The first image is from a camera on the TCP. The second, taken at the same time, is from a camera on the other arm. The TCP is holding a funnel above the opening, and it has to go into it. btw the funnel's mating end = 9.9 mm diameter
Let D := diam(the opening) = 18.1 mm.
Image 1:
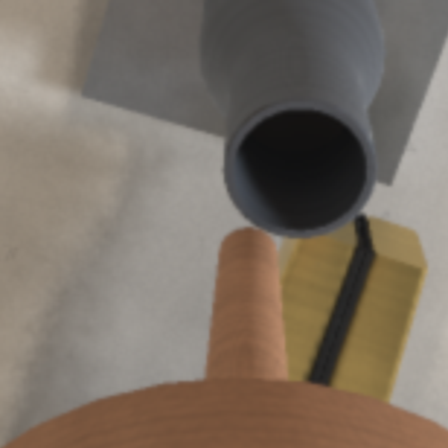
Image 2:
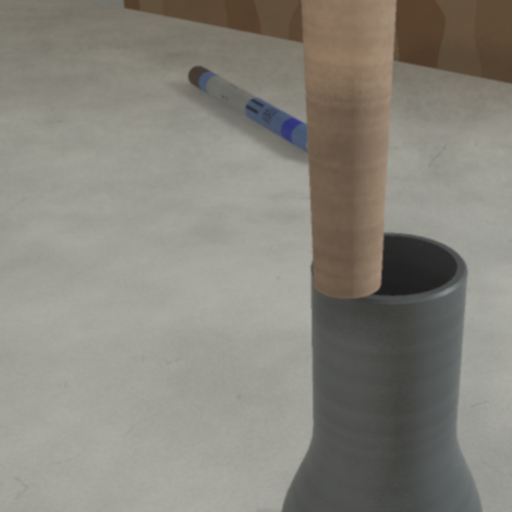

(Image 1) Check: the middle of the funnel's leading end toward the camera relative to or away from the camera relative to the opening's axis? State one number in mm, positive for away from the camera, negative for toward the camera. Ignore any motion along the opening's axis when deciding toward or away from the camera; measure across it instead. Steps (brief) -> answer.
Image 1: tip at (248, 253), opening at (300, 170)
Image 2: tip at (347, 282), opening at (390, 263)
Let g be the gap along the axis, d the offset away from image 1's camera, and s the offset to the right in image 1
s ≈ -7.4 mm
In image 1 it looks 10.6 mm out along the axis: 0.43 g + 0.9 d + 0.05 s = 10.6
In image 2 it looks -2.4 mm out along the axis: 0.89 g - 0.44 d + 0.09 s = -2.4
Solving: g = 3.3 mm, d = 10.6 mm
Answer: +10.6
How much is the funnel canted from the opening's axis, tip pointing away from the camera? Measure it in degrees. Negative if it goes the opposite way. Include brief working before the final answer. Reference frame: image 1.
If it were straight, the funnel would be seen about 29° from end-on
It's seen about 29° from end-on
Its tail end leans 29 - 29 = 0°
Answer: 0
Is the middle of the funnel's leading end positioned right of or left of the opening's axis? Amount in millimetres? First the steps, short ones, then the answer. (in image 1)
Tip at (248, 253), opening at (300, 170)
Gap along the axis ≈ 3.2 mm
Pushed straight in, it lands at (248, 242)
Its miss has a component of 54.0 px left
Scale that way ≈ 7.33 px/mm
Offset = 54.0 / 7.33 = 7.4 mm
Answer: left, 7.4 mm
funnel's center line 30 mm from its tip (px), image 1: (246, 385)
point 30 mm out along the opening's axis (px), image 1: (309, 285)
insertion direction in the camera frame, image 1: [0.01, -0.29, 0.96]
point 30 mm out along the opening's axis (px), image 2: (396, 40)
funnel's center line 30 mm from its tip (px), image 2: (348, 31)
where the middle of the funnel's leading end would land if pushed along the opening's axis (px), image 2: (347, 306)
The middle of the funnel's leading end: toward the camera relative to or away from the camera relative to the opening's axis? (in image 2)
toward
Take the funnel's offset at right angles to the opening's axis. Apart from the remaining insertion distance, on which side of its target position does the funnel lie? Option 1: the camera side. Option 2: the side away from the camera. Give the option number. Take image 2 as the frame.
1
